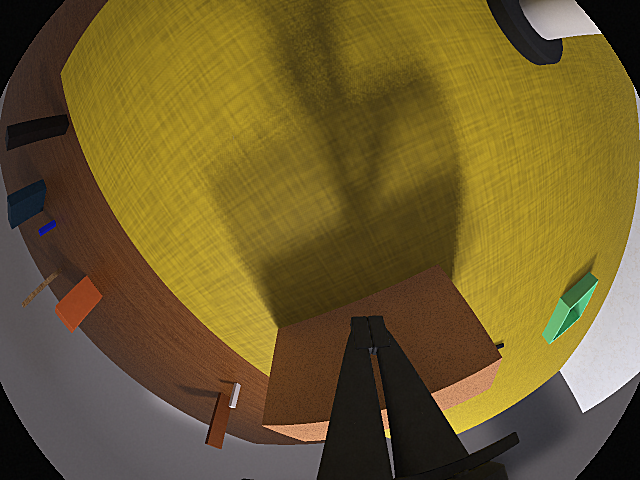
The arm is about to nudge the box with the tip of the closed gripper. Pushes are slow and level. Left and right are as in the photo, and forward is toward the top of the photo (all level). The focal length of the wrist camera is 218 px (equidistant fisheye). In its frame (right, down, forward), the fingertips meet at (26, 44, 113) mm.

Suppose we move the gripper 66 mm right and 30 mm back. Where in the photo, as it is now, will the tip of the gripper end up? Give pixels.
(447, 339)

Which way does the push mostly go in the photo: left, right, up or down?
right

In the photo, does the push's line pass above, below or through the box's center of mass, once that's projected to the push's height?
Above it

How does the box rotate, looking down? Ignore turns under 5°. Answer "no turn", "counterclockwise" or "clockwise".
clockwise

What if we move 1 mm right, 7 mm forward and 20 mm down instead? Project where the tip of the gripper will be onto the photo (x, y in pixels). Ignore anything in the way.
(363, 288)

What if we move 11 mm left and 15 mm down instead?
(345, 302)

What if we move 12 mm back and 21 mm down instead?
(358, 309)

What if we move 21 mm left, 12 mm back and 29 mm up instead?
(329, 378)
